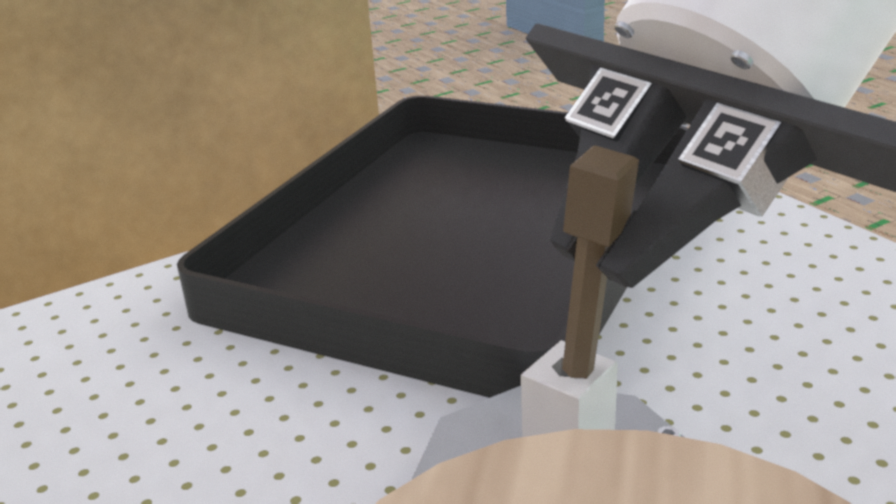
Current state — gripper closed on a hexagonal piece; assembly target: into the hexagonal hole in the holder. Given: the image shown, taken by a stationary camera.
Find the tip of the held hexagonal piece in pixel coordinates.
(577,369)

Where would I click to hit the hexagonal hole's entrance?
(569,367)

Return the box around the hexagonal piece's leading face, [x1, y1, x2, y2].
[562, 360, 593, 378]

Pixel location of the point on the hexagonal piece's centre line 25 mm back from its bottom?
(588,291)

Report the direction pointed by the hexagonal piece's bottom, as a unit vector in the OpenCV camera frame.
[-0.02, 0.83, 0.55]

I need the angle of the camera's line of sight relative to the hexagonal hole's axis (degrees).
54

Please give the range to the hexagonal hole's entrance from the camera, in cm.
25.2 cm

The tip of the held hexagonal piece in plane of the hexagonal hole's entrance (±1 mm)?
Yes

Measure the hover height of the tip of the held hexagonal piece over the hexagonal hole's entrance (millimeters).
0.6

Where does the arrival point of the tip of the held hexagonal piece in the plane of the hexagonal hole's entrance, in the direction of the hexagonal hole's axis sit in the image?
(577,371)

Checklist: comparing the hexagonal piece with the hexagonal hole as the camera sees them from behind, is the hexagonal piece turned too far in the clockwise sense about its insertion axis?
No

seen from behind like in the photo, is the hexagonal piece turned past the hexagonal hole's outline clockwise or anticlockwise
anticlockwise

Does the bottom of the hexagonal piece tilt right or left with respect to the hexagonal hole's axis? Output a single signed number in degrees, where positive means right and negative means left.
-5

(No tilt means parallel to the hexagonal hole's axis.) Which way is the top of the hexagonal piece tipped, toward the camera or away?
toward

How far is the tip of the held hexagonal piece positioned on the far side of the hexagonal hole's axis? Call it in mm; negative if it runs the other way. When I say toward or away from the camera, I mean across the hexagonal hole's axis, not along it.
-1.5

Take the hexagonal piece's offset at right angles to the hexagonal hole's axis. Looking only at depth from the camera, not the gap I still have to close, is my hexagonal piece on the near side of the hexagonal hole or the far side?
It's on the near side.

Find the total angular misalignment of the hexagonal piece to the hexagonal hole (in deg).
6
